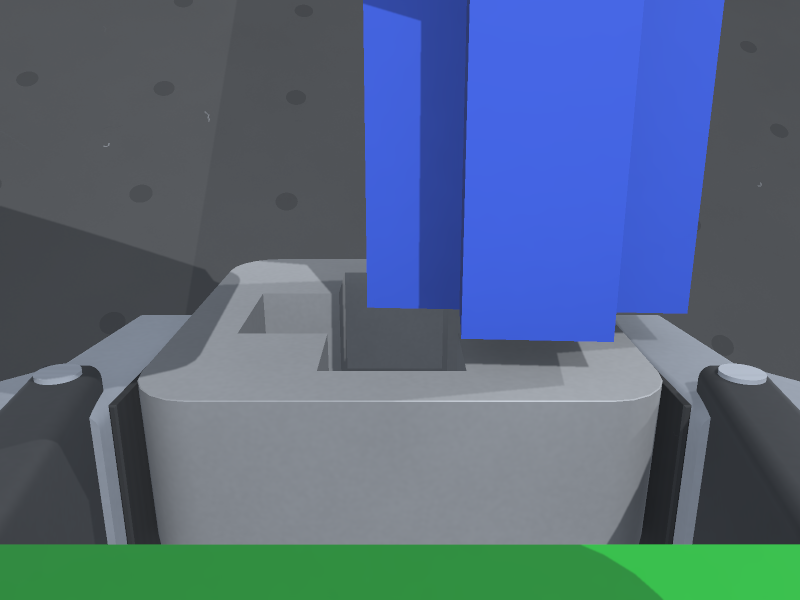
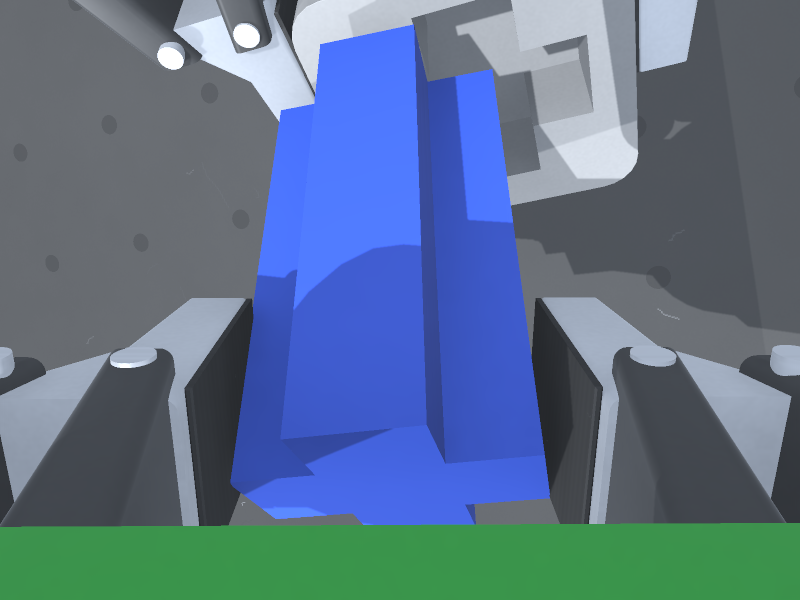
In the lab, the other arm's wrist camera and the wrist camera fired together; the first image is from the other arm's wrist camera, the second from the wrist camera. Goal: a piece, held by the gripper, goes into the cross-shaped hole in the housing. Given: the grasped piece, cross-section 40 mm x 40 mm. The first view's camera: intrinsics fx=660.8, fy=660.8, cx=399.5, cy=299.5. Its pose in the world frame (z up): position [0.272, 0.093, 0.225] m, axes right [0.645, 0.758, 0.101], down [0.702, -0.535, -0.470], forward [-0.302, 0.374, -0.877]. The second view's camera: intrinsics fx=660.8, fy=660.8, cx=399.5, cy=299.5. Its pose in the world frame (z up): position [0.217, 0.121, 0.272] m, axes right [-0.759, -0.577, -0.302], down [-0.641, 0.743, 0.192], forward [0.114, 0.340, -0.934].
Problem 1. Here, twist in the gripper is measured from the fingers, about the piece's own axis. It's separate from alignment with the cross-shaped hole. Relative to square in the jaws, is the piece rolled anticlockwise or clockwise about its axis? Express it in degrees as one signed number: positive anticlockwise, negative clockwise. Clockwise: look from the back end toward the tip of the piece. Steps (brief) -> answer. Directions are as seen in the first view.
Across its tip, its midline runs from (374, 291) to (666, 296)
Square in the fingers, that would run from (381, 283) to (673, 305)
So it's rolled about 13° anticlockwise
Answer: 13

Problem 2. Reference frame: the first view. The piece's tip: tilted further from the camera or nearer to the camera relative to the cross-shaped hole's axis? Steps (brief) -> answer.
If it were straight, the piece would be seen about 72° from end-on
It's seen about 76° from end-on
Its back end leans 76 - 72 = 4° further from the camera, so its tip points nearer to the camera
Answer: nearer

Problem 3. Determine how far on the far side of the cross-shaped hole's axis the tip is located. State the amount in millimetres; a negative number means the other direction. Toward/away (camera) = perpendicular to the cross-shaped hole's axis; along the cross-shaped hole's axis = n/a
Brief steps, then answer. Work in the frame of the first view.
The first view: tip at (517, 294), cross-shaped hole at (393, 311)
The second view: tip at (393, 124), cross-shaped hole at (482, 101)
Let g be the gap along the axis, d the offset away from the first view's camera, and s the offset to the right in the first view
s ≈ 17.4 mm
In the first view it looks 2.4 mm out along the axis: 0.94 g + 0.33 d - 0.03 s = 2.4
In the second view it looks 1.7 mm out along the axis: 0.59 g + 0.81 d + 0.01 s = 1.7
Solving: g = 3.3 mm, d = -0.5 mm
Answer: -0.5
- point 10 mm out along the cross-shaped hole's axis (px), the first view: (393, 243)
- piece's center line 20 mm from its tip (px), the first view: (525, 145)
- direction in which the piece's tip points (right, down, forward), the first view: [0.00, 0.97, 0.26]
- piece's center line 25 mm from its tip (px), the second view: (394, 222)
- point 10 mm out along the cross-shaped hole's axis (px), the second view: (486, 134)
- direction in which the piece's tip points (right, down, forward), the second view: [-0.01, -0.83, 0.56]
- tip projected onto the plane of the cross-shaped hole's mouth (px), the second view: (394, 113)
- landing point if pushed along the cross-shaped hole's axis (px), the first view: (516, 316)

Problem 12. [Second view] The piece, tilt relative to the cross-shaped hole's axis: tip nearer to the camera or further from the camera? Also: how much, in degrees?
nearer, 3°

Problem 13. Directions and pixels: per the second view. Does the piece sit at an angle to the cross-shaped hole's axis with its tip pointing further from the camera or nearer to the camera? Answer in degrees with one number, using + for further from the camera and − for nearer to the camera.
-3
